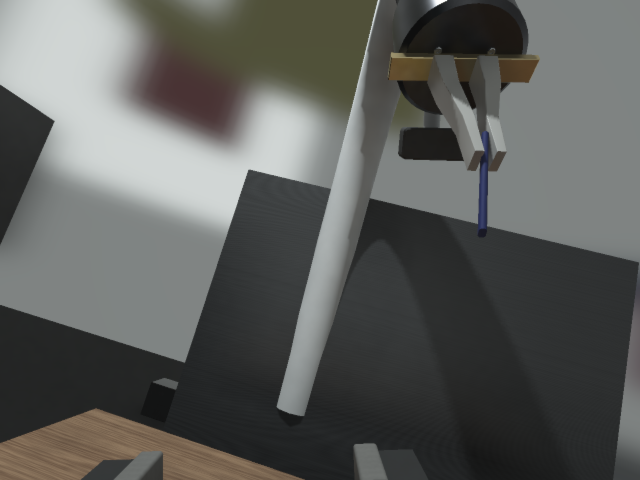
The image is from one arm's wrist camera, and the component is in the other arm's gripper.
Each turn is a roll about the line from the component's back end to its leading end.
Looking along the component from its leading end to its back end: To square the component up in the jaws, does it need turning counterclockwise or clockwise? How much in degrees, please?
10° clockwise
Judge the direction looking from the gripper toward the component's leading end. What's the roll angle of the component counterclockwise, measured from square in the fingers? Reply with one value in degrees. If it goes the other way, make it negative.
-10
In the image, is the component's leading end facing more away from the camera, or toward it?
toward
